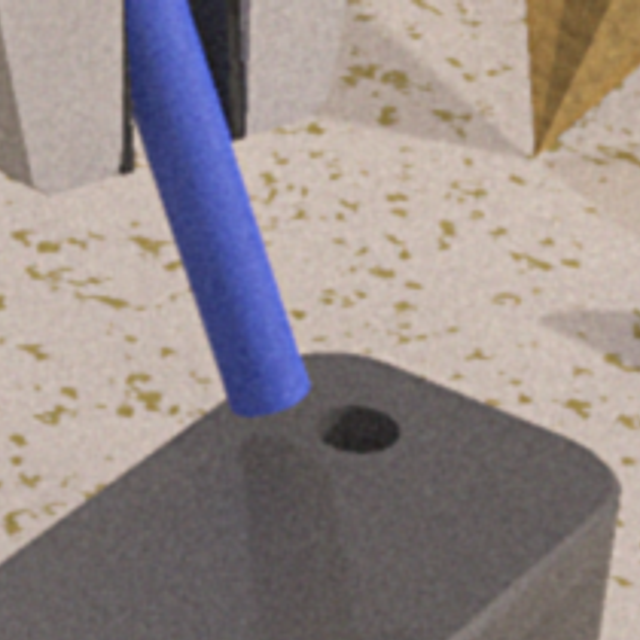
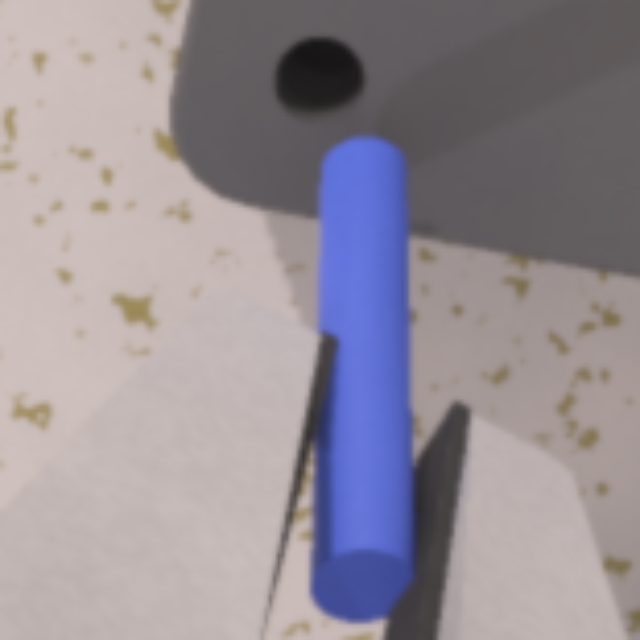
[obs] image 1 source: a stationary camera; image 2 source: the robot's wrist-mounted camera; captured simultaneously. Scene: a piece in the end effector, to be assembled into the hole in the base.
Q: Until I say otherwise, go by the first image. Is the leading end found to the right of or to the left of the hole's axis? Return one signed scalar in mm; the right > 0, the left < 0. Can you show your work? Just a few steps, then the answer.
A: Leading end at x=269, y=395, hole at x=356, y=429
Gap along the axis ≈ 2.5 mm
Pushed straight in, it lands at x=266, y=430
Its miss has a component of 89.5 px to the left
Scale that way ≈ 16.01 px/mm
Offset = 89.5 / 16.01 = 5.6 mm
Final answer: -5.6
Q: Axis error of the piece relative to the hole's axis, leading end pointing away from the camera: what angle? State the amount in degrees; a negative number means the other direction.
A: -5
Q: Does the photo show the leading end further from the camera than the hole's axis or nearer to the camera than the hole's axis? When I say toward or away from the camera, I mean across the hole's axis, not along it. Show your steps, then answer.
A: The first image: leading end at x=269, y=395, hole at x=356, y=429
The second image: leading end at x=364, y=171, hole at x=319, y=80
Let g be the gap along the axis, d the offset away from the first image's camera, and s the offset to the right in the first image
s ≈ -5.6 mm
In the first image it looks 1.5 mm out along the axis: 0.84 g + 0.54 d + 0.01 s = 1.5
In the second image it looks 3.7 mm across the axis (right is positive): -0.87 d - 0.49 s = 3.7
Solving: g = 2.6 mm, d = -1.1 mm
Final answer: nearer
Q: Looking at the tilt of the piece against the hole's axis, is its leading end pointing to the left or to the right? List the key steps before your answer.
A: Leading end at x=269, y=395
20 mm back along its center line: x=173, y=103
If it were straight, that would be at x=293, y=108
The difference has a component of 121.3 px to the left
At about 17.01 px/mm, that's 121.3 / 17.01 = 7.1 mm
Its tail end leans asin(7.1 / 20) = 21° that way, so its leading end points to the right
Final answer: right
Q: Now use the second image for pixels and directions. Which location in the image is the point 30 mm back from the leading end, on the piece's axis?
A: x=362, y=565
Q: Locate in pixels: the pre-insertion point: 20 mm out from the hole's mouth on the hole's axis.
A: x=298, y=186
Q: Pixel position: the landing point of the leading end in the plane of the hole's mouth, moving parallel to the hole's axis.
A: x=365, y=158
